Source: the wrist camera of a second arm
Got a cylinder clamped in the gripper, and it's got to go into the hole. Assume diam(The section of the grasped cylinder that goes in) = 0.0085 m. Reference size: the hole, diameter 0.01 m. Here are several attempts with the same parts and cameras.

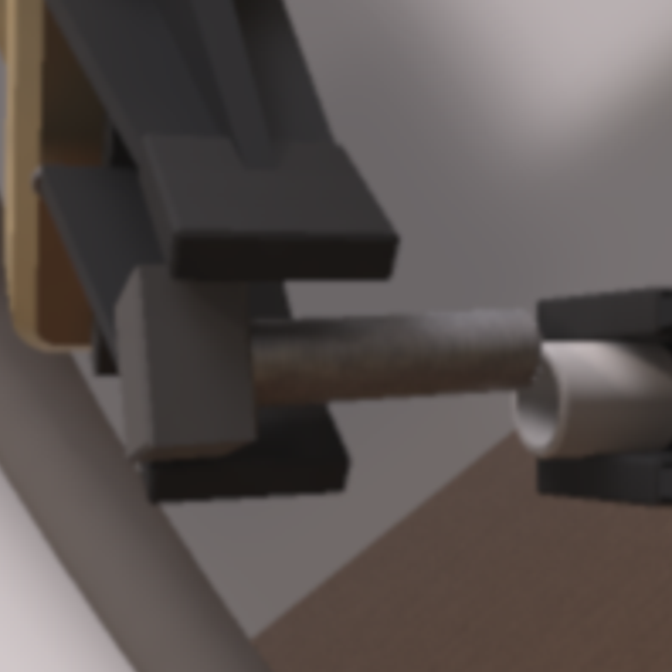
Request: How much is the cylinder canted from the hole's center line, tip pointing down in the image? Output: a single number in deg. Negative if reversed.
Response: -2
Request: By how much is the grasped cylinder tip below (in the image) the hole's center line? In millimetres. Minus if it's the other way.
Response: -5.4
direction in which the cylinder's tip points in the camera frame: [0.94, -0.06, 0.34]
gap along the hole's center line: 2.8 mm

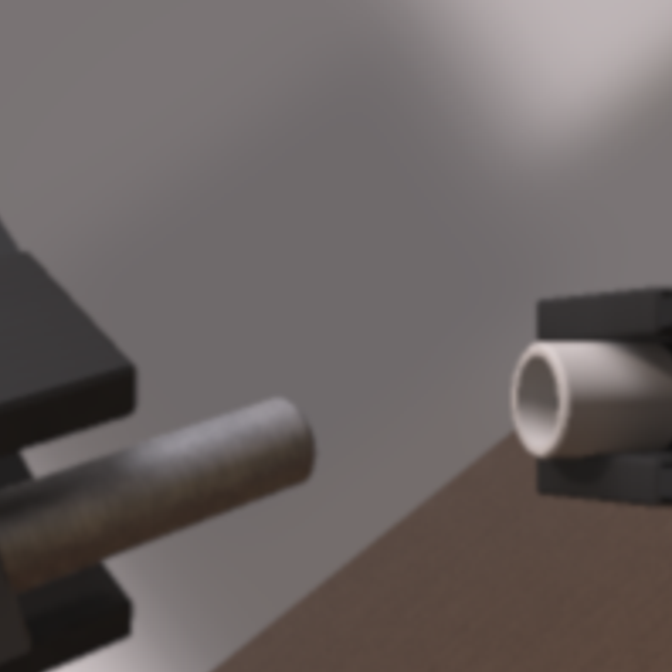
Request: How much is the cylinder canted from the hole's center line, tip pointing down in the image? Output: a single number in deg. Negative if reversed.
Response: -15
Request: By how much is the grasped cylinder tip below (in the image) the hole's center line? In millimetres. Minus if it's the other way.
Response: +2.9
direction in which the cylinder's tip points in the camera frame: [0.78, -0.28, 0.56]
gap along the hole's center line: 29.1 mm

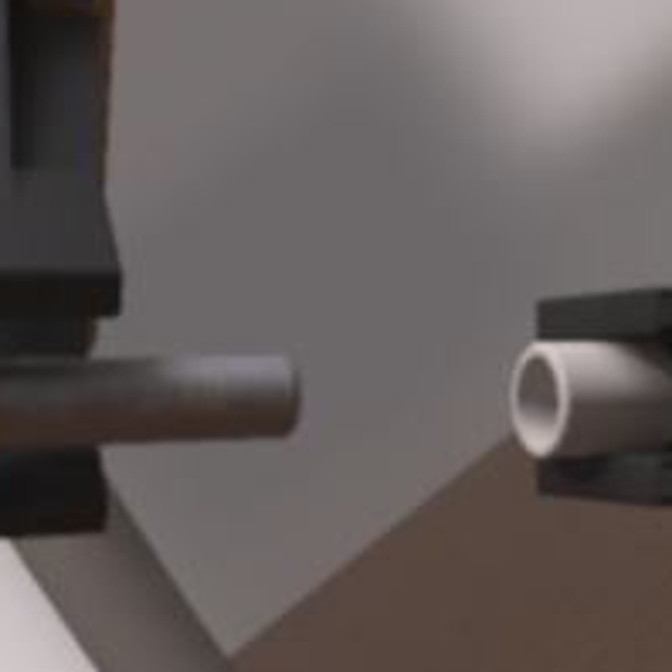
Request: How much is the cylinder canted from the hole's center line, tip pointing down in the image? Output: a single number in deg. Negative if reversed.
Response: 0
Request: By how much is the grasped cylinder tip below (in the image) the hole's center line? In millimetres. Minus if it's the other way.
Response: -1.2
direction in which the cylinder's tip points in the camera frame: [0.94, -0.02, 0.34]
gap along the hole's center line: 27.1 mm

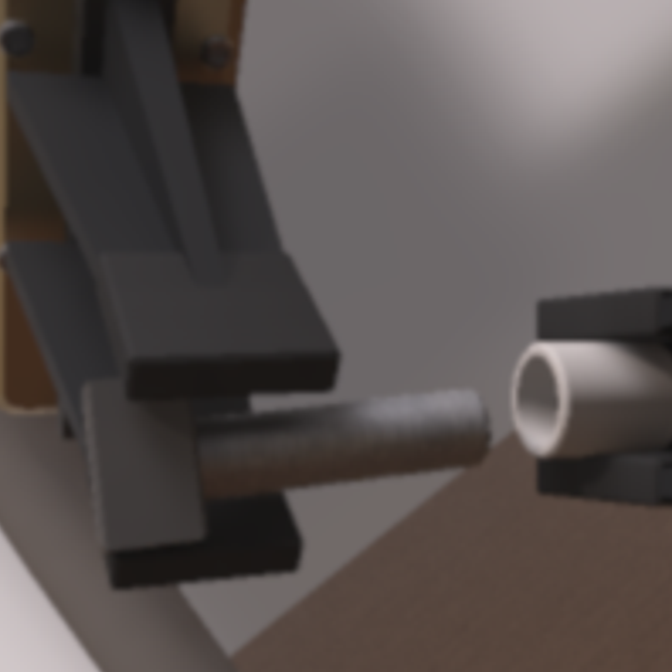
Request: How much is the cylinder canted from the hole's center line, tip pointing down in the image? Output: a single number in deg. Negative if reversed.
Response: -4
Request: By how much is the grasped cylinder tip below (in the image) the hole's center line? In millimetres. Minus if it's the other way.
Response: +2.6
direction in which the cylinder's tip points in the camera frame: [0.96, -0.10, 0.26]
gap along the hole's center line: 5.7 mm

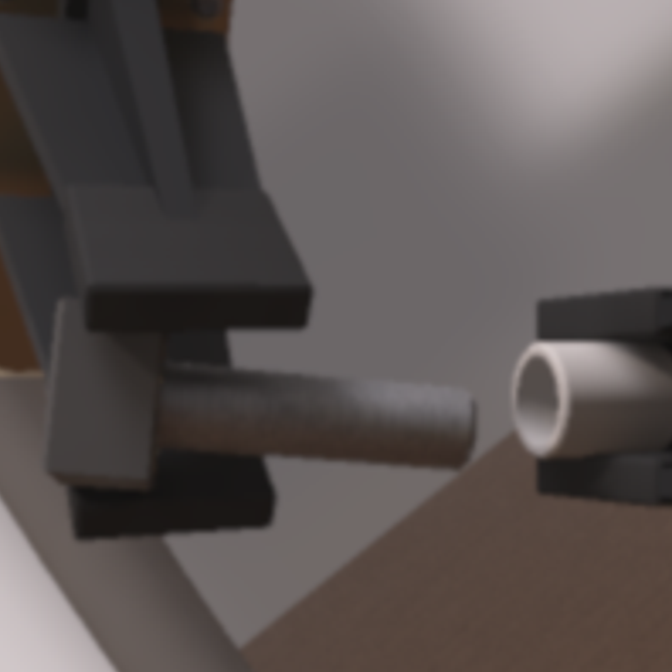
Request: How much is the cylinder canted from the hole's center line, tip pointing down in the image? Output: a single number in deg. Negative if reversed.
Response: +7
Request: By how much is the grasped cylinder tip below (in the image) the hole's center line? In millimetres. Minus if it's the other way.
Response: +2.9
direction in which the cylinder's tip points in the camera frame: [0.98, 0.09, 0.18]
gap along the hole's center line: 9.8 mm

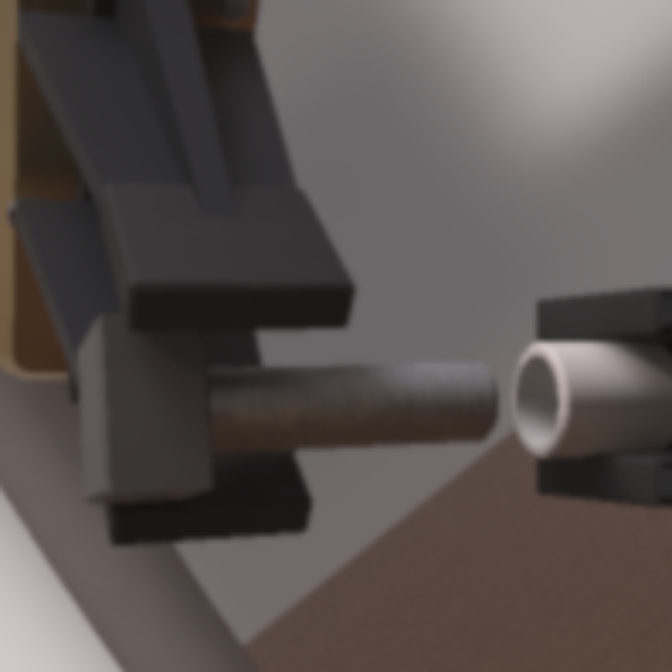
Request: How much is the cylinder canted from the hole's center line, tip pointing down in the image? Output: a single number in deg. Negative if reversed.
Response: 0
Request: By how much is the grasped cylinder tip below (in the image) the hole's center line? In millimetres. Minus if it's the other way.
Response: 0.0
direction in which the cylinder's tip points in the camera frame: [0.93, -0.03, 0.35]
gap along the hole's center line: 6.1 mm

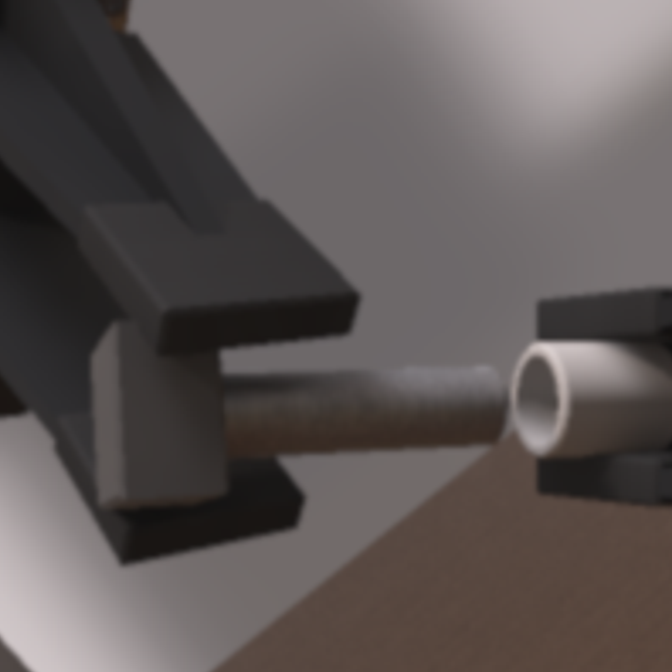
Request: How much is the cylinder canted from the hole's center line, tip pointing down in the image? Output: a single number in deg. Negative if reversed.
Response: 0
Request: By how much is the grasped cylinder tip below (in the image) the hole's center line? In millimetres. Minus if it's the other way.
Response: +0.5
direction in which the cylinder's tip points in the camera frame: [0.93, -0.03, 0.35]
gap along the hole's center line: 4.8 mm

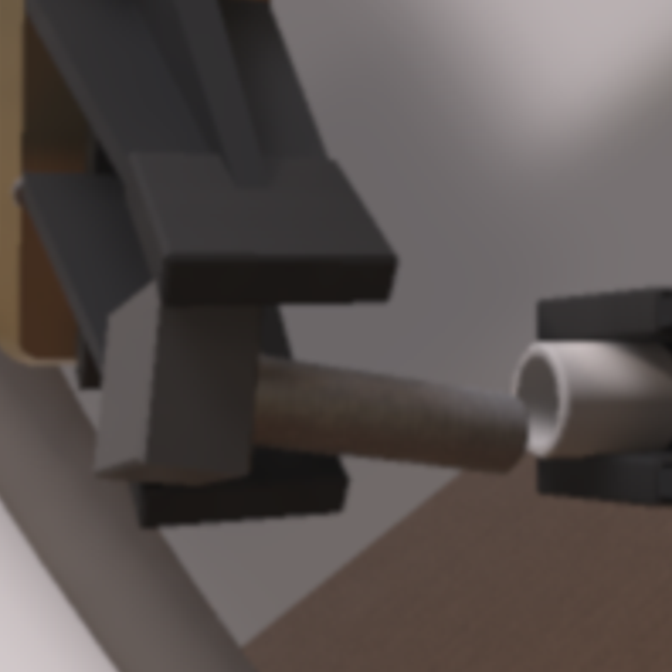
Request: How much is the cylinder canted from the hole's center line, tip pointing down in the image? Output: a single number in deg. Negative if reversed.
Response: +9
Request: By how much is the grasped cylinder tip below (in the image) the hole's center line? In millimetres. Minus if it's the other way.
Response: +3.6
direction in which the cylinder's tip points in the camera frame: [0.89, 0.13, 0.44]
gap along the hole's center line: 4.8 mm
